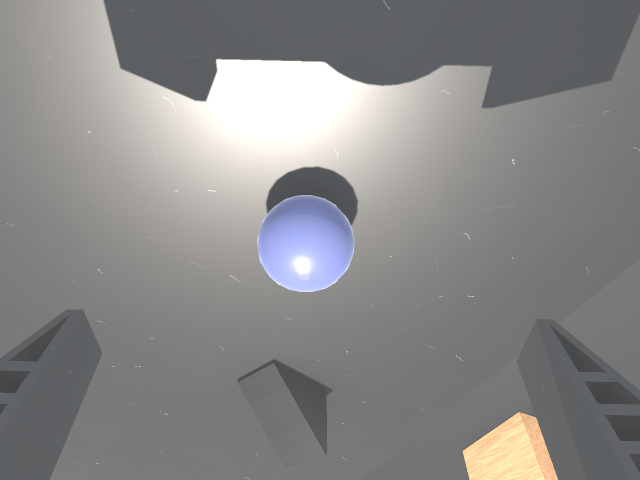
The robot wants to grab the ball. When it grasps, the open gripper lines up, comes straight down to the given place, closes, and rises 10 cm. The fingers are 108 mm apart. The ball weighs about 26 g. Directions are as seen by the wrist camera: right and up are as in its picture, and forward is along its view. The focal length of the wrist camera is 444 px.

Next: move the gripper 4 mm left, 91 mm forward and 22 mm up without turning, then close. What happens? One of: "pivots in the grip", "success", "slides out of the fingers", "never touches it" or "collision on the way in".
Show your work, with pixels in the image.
Open fingertips: (186, 241) and (424, 246)
Their height above the table: 21 mm
Way in: clear.
The fingers overlap it by 22 mm from their tips.
Width at the pads: 43 mm
Once gripped, the pads press on it head-on.
Weight: about 26 g
Center of mass: (305, 243), 0 mm horizontally from the middle of where it's gripped
The pads can hold that.
Answer: success
